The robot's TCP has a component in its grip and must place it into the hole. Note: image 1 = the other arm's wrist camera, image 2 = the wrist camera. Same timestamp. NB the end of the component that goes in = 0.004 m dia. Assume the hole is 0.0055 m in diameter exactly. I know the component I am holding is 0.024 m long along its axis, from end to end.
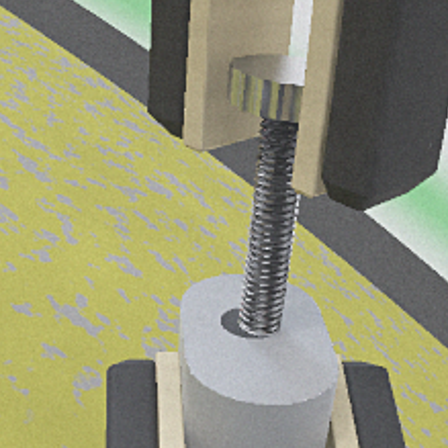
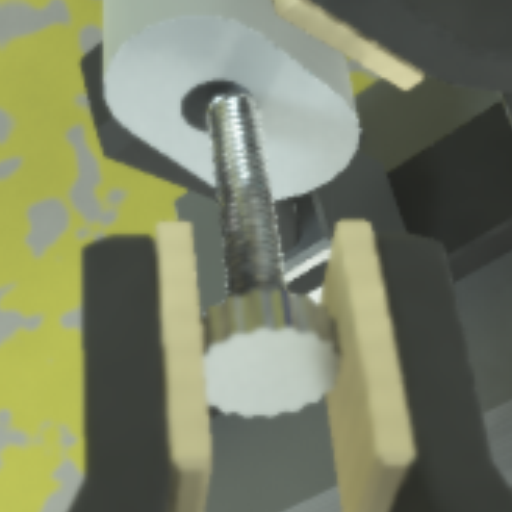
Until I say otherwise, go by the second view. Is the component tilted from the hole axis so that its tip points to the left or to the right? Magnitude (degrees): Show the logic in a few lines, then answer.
Tip at [233, 110]
20 mm back along its center line: [261, 324]
If it were straight, that would be at [254, 328]
The difference has a component of 6.6 px to the right
At about 15.55 px/mm, that's 6.6 / 15.55 = 0.4 mm
Its rear end leans asin(0.4 / 20) = 1° that way, so its tip points to the left
=> left, 1 degree

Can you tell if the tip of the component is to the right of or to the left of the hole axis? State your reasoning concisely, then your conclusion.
Tip at [233, 110], hole at [217, 107]
Gap along the axis ≈ 0.2 mm
Pushed straight in, it lands at [232, 108]
Its miss has a component of 15.0 px to the right
Scale that way ≈ 13.49 px/mm
Offset = 15.0 / 13.49 = 1.1 mm
=> right

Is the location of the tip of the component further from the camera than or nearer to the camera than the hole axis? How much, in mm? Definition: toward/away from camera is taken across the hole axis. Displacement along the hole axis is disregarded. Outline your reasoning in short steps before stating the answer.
The second view: tip at [233, 110], hole at [217, 107]
The first view: tip at [259, 326], hole at [250, 322]
Let g be the gap along the axis, d the offset away from the second view's camera, and s the offset to the right in the second view
s ≈ 1.1 mm
In the second view it looks 0.3 mm out along the axis: 0.7 g + 0.72 d - 0.01 s = 0.3
In the first view it looks -0.2 mm out along the axis: 0.85 g - 0.45 d - 0.26 s = -0.2
Solving: g = 0.2 mm, d = 0.2 mm
=> further, 0.2 mm

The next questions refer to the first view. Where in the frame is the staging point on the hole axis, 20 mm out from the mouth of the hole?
[268, 113]

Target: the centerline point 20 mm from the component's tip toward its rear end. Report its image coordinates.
[285, 115]

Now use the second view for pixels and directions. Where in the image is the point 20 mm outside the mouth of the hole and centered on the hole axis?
[237, 324]

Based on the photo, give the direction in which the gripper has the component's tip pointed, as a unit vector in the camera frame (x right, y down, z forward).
[-0.01, -0.80, 0.60]

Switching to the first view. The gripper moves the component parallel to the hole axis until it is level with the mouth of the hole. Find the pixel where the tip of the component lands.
[259, 327]
